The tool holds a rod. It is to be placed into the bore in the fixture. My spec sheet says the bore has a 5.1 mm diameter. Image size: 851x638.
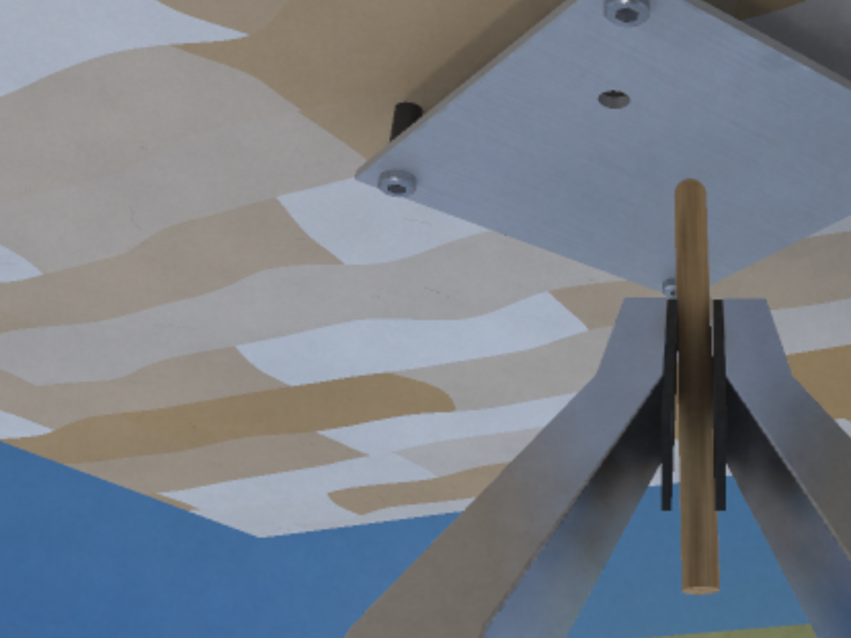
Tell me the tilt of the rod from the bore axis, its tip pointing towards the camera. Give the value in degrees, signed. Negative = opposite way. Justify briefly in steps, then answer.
If it were straight, the rod would be seen about 60° from end-on
It's seen about 61° from end-on
Its back end leans 61 - 60 = 1° farther from the camera, so its tip points closer to the camera
Answer: +1

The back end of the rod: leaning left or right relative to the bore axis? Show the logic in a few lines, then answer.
Tip at (689, 180)
50 mm back along its center line: (699, 522)
If it were straight, that would be at (685, 520)
The difference has a component of 13.9 px right
At about 7.84 px/mm, that's 13.9 / 7.84 = 1.8 mm
Its back end leans asin(1.8 / 50) = 2° that way, so its tip points left
Answer: right

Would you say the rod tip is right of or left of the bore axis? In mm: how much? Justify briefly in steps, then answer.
Tip at (689, 180), bore at (614, 99)
Gap along the axis ≈ 16.6 mm
Pushed straight in, it lands at (691, 87)
Its miss has a component of 76.4 px right
Scale that way ≈ 6.43 px/mm
Offset = 76.4 / 6.43 = 11.9 mm
Answer: right, 11.9 mm

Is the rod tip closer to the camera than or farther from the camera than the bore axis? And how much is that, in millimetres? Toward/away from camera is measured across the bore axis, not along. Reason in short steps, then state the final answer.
Tip at (689, 180), bore at (614, 99)
Gap along the axis ≈ 16.6 mm
Pushed straight in, it lands at (691, 87)
Its miss has a component of 14.6 px closer to the camera
Scale that way ≈ 3.62 px/mm
Offset = 14.6 / 3.62 = 4.0 mm
Answer: closer, 4.0 mm
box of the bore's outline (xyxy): [598, 90, 630, 108]
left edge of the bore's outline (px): (598, 99)
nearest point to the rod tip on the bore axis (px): (609, 191)
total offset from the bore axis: 12.5 mm
